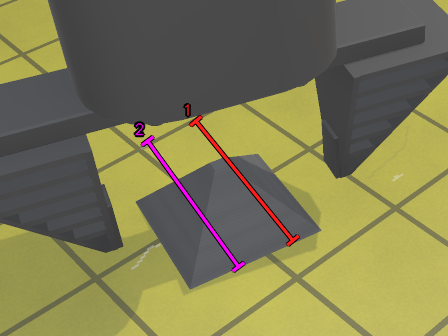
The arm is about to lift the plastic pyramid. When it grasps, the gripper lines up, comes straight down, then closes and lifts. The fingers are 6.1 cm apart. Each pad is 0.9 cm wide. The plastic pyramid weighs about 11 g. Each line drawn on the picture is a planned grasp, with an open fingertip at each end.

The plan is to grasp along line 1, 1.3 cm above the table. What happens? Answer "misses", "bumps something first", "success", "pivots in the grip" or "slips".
slips
